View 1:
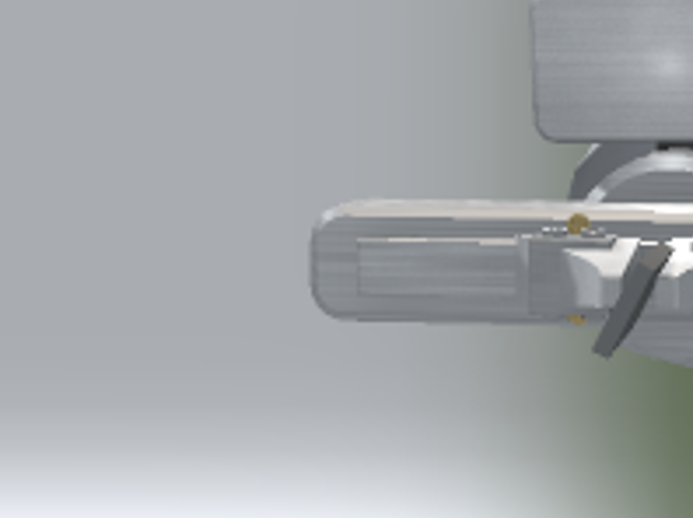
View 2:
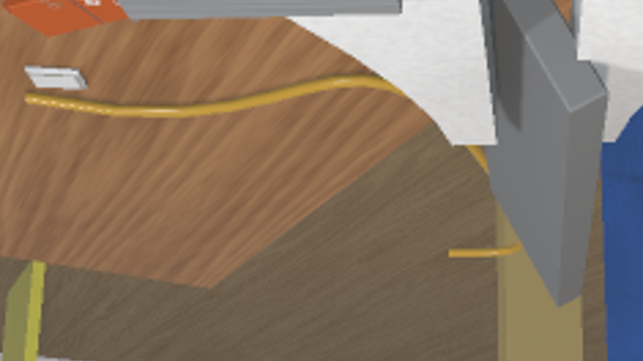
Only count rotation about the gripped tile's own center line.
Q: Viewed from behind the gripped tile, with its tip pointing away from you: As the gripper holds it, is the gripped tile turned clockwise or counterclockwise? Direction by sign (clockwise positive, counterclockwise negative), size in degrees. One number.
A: -28
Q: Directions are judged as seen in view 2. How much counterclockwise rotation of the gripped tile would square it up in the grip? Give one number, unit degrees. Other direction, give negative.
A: -28
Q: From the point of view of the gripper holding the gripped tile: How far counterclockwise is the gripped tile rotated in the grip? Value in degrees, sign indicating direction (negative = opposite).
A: 28
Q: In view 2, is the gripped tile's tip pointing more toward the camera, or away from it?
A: away
